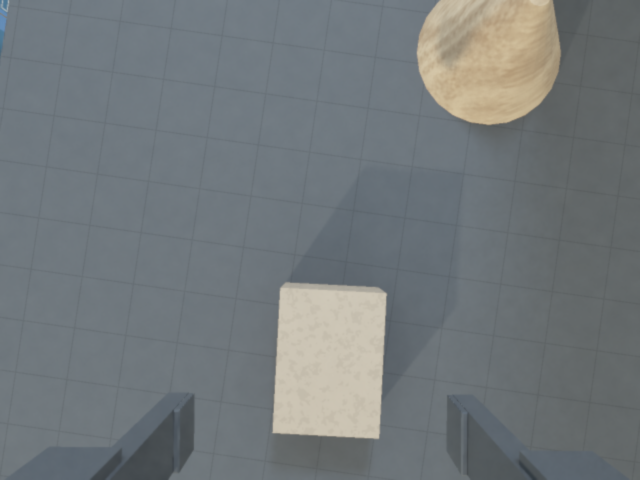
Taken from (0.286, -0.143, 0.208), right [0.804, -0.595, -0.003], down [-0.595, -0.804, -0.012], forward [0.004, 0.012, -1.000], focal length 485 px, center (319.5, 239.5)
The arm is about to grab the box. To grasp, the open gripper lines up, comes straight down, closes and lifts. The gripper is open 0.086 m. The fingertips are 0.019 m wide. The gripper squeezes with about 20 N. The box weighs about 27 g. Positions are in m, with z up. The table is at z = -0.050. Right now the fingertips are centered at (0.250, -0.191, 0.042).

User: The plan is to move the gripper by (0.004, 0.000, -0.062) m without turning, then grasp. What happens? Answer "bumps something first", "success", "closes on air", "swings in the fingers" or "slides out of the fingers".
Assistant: success

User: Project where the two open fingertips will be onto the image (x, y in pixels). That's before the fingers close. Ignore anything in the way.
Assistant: (235, 367) and (418, 368)

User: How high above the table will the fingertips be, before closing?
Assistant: 0.029 m

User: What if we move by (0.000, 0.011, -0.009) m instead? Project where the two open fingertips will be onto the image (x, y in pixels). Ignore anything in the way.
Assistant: (182, 386) and (421, 388)

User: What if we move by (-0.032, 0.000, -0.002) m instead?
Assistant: (122, 473) and (370, 475)

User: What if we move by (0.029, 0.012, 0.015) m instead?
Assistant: (235, 350) and (511, 352)
